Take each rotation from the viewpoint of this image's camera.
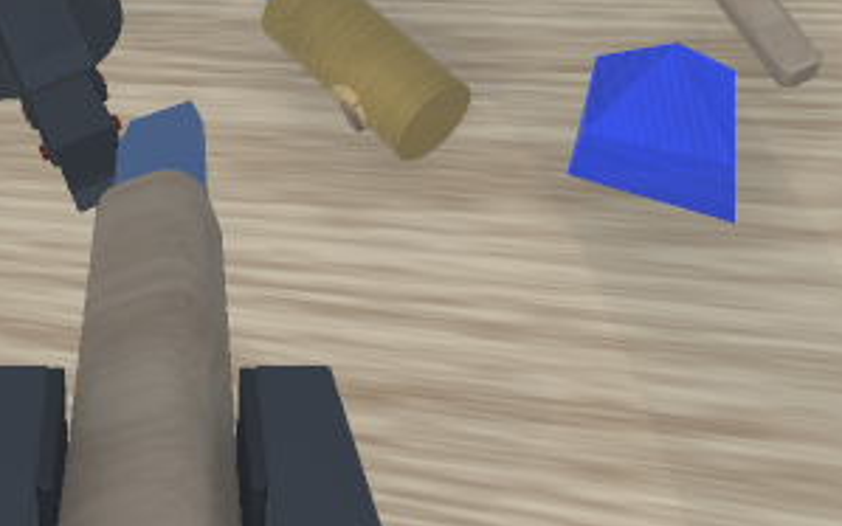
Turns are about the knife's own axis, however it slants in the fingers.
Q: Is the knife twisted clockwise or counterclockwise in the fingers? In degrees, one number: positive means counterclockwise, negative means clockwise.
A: 21.0
